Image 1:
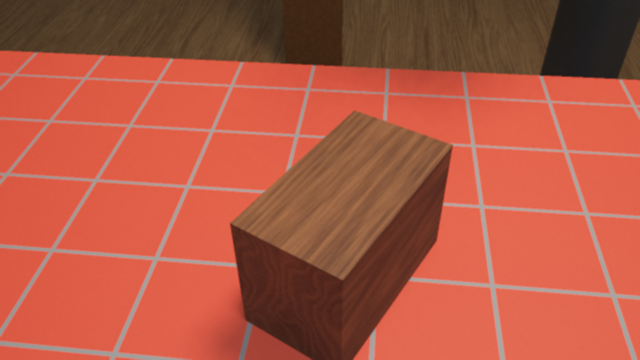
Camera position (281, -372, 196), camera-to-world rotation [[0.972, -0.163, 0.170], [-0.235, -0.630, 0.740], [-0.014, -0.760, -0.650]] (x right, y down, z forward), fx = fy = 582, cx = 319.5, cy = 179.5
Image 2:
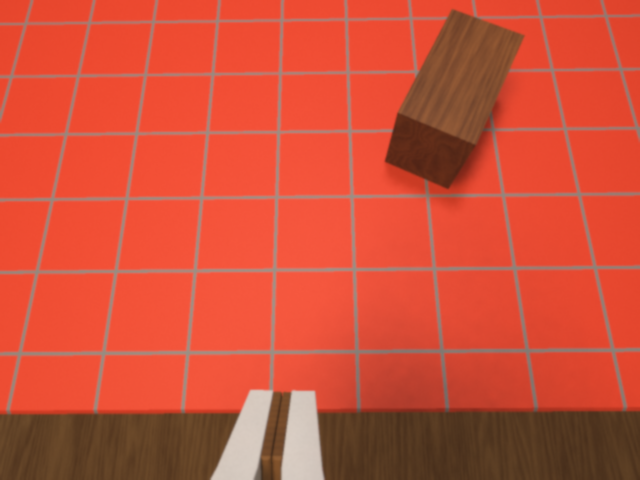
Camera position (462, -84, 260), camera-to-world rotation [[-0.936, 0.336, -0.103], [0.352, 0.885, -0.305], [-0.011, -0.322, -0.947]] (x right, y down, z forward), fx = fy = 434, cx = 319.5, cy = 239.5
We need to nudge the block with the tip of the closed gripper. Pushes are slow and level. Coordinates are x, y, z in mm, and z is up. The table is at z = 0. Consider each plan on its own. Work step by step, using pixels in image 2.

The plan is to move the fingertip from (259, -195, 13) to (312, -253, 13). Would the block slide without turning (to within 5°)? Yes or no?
Center of mass: (450, 102)
Path: (551, 109) to (440, 66)
Looking along the push, its line passes 37 mm right of the center of mass.
Pushing on the right turns it counterclockwise.
Answer: No

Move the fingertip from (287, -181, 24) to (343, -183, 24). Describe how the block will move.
Center of mass: (450, 102)
Path: (531, 130) to (450, 155)
Looking along the push, its line passes 33 mm left of the center of mass.
Pushing on the left turns it clockwise.
Answer: It slides, and turns clockwise by about 20° (seen from above).

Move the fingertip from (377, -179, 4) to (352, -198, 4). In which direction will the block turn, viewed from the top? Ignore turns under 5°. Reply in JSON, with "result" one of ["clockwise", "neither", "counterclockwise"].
Center of mass: (450, 102)
Path: (396, 191) to (419, 155)
The line of the push goes through the center of mass.
That leaves almost no lever to turn it.
Answer: {"result": "neither"}

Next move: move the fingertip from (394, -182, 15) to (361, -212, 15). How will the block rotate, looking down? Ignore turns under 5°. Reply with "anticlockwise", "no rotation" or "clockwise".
Center of mass: (450, 102)
Path: (372, 189) to (400, 134)
Looking along the push, its line passes 20 mm left of the center of mass.
Pushing on the left turns it clockwise.
Answer: clockwise

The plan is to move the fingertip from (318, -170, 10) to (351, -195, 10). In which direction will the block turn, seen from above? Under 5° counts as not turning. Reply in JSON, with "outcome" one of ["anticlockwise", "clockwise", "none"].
Center of mass: (450, 102)
Path: (487, 170) to (424, 154)
Looking along the push, its line passes 30 mm left of the center of mass.
Pushing on the left turns it clockwise.
Answer: {"outcome": "clockwise"}

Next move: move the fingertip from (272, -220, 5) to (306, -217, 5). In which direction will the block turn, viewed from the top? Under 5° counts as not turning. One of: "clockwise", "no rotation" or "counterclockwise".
Center of mass: (450, 102)
Path: (511, 93) to (469, 111)
The line of the push goes through the center of mass.
The fingertip meets that side 52° from head-on, so it slides along it, and the force ends up right of the center of mass.
That turns it counterclockwise.
Answer: counterclockwise

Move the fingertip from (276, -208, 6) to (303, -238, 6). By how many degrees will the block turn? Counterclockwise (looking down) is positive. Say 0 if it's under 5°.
Center of mass: (450, 102)
Path: (514, 108) to (459, 86)
Looking along the push, its line passes 33 mm right of the center of mass.
Pushing on the right turns it counterclockwise.
Answer: 21
